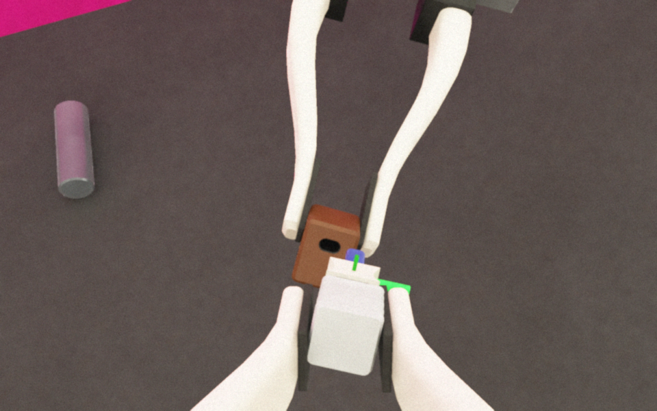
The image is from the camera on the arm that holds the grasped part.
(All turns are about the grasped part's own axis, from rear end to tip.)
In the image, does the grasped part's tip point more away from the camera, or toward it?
Away
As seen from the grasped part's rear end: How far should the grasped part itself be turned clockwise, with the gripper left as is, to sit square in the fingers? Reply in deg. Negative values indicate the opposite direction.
-11
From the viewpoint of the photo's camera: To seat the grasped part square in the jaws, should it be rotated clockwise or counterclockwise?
Counterclockwise
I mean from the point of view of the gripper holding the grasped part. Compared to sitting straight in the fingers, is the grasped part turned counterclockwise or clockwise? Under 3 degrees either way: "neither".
Clockwise
